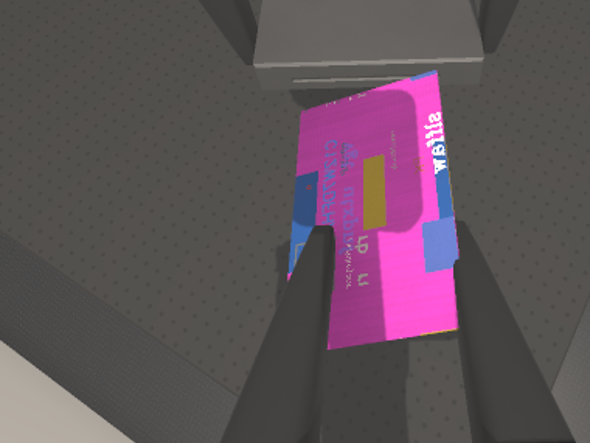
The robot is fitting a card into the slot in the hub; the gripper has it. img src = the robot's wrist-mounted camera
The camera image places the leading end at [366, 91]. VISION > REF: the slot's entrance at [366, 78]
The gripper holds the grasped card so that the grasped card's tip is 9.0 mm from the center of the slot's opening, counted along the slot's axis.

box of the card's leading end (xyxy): [304, 70, 433, 111]
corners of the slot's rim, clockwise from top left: [296, 79], [435, 75], [435, 77], [296, 81]
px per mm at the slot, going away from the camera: 1.6
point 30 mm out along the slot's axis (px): [366, 146]
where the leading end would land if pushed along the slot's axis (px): [366, 72]
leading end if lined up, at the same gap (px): [366, 97]

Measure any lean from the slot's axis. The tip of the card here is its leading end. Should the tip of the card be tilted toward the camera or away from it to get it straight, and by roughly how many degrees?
Toward the camera, 2.4°

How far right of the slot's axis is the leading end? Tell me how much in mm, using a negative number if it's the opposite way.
0.1

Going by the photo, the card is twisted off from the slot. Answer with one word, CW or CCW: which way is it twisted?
CCW

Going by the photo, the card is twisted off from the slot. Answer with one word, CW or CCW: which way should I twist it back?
CW

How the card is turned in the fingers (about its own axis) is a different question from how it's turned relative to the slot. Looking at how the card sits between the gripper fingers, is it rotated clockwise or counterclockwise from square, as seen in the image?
Counterclockwise

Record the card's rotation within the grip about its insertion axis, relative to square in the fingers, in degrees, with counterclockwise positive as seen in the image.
+22.9°

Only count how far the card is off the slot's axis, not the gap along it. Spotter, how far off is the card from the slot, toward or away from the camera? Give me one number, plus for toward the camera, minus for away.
+3.6 mm

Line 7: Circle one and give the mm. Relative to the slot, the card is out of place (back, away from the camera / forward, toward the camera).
Forward, toward the camera, 3.6 mm
